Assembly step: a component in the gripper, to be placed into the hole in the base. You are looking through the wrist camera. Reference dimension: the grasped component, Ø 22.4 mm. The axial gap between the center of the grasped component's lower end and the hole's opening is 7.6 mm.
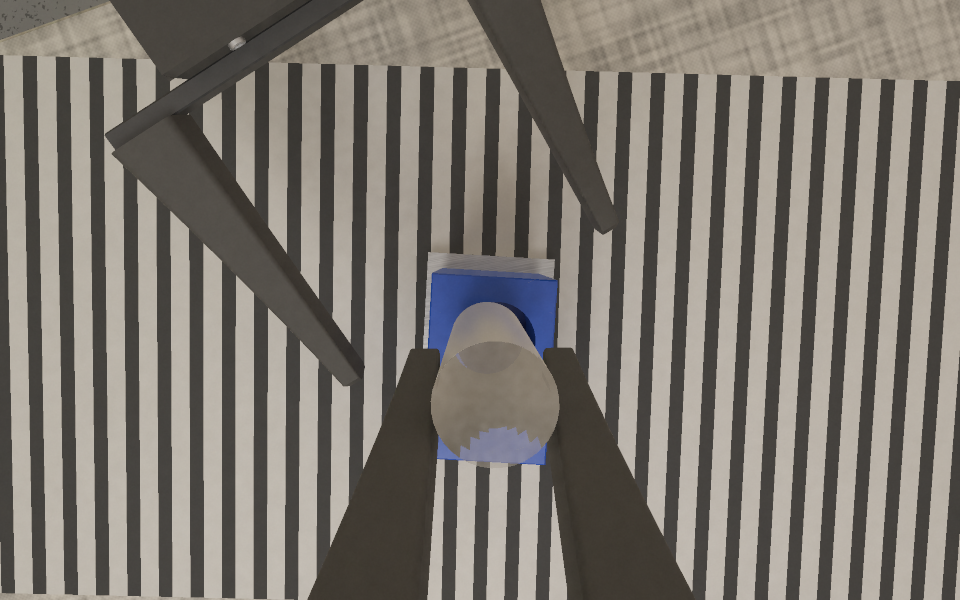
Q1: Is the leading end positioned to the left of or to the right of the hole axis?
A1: Left
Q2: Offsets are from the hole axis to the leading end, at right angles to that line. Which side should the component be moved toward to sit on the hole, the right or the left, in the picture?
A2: right
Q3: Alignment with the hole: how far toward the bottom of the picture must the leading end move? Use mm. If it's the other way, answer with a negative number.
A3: 2.1
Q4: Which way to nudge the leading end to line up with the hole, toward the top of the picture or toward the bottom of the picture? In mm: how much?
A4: 2.1 mm down
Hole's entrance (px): (496, 341)
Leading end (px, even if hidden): (487, 337)
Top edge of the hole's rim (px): (496, 301)
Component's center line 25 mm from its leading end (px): (488, 348)
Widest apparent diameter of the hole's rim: 79 px
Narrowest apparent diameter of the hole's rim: 78 px
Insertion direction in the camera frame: [0.00, -0.07, 1.00]
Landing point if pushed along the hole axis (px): (486, 334)
